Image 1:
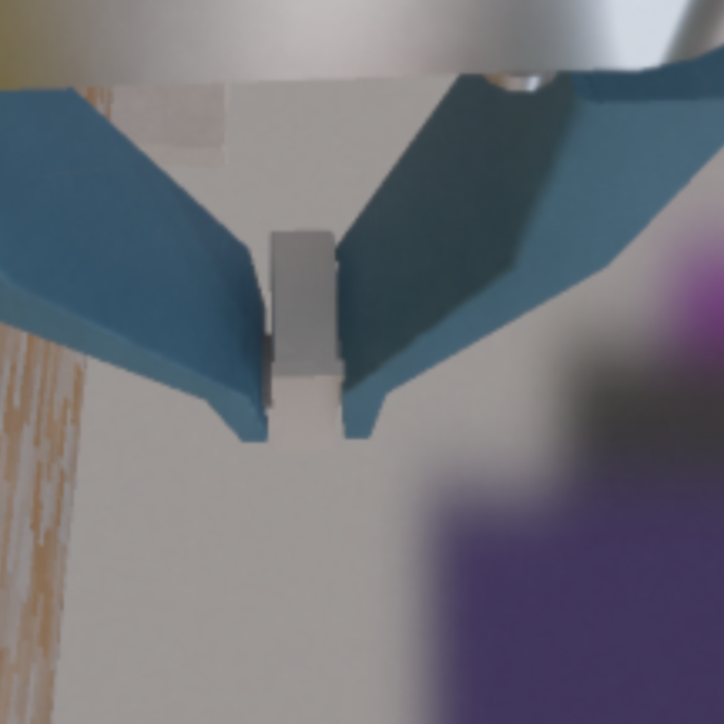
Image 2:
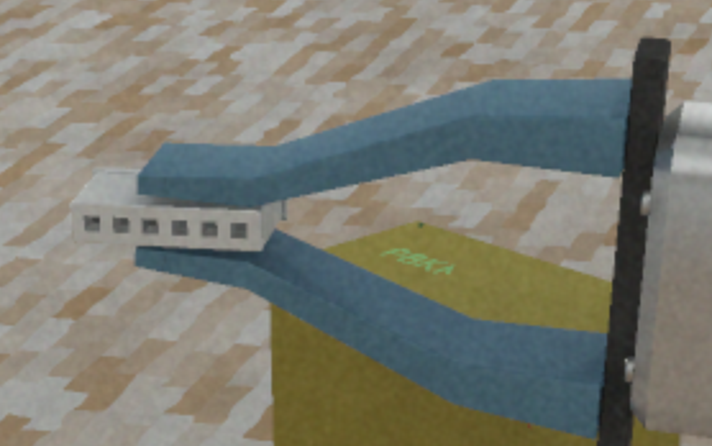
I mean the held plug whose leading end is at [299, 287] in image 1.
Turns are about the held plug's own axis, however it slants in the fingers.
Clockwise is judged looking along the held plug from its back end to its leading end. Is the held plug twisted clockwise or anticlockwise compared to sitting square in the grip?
Clockwise
